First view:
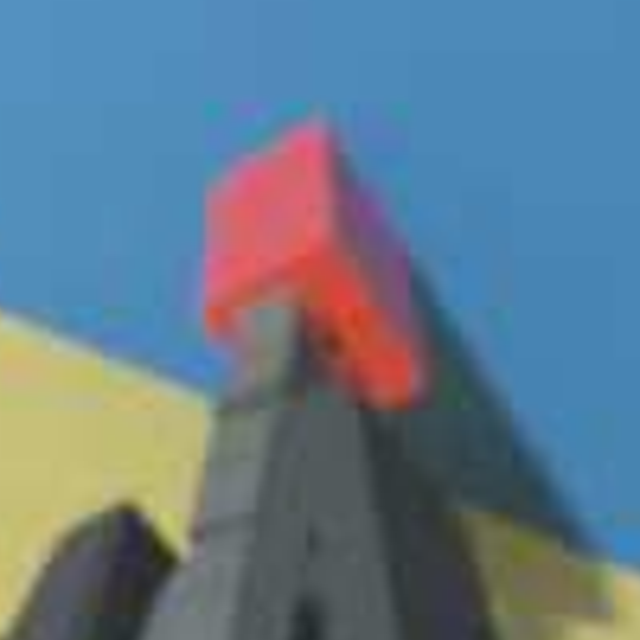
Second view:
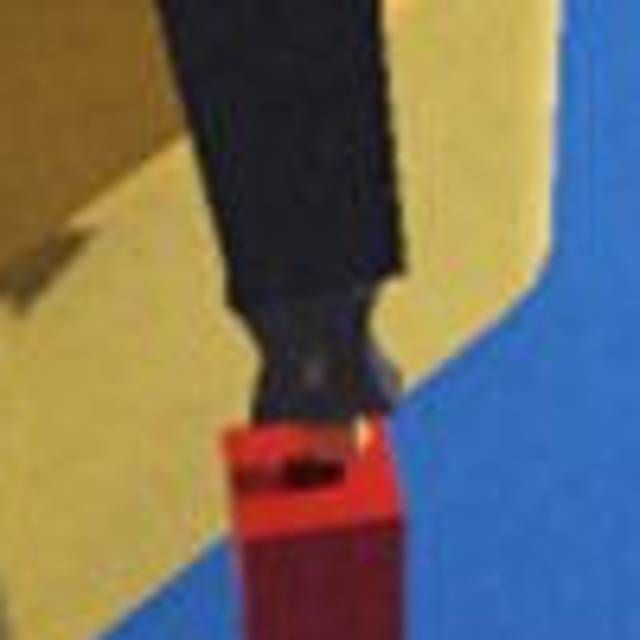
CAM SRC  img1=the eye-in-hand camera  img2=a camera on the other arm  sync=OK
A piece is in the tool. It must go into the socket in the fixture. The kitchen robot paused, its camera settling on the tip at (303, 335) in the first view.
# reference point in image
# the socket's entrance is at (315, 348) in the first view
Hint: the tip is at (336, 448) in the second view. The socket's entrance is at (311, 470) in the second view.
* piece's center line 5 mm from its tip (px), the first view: (297, 370)
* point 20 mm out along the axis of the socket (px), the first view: (319, 454)
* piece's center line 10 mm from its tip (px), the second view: (318, 356)
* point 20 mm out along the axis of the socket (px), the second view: (301, 310)
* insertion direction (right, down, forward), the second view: [0.00, 0.58, 0.81]
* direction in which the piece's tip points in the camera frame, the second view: [0.11, 0.69, 0.72]
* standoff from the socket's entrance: 3 mm
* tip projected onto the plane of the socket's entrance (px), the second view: (337, 469)
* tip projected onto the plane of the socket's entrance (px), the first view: (303, 322)
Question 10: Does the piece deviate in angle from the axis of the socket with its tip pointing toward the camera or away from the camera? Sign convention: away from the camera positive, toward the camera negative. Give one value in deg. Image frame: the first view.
-8.9
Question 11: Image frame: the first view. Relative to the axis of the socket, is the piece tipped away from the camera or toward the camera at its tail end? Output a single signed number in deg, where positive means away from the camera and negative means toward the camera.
8.9
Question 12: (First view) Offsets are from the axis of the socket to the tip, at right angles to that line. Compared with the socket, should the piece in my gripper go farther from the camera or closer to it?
It should go farther from the camera.
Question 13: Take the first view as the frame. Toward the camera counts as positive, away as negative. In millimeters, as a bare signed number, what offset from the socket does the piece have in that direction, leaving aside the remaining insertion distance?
2
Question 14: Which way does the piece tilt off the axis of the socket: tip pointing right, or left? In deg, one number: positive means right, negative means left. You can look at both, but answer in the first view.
5.4
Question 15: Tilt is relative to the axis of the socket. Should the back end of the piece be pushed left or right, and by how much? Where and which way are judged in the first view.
Right, 5.4°
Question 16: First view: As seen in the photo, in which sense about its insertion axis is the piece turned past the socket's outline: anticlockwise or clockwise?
clockwise
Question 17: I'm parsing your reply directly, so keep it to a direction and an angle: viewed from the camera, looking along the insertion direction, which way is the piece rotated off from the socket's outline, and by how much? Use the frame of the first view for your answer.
clockwise 10.1°
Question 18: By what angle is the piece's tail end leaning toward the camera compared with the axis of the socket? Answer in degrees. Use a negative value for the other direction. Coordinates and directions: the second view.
-8.5
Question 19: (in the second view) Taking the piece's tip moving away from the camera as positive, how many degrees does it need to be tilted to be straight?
8.5°
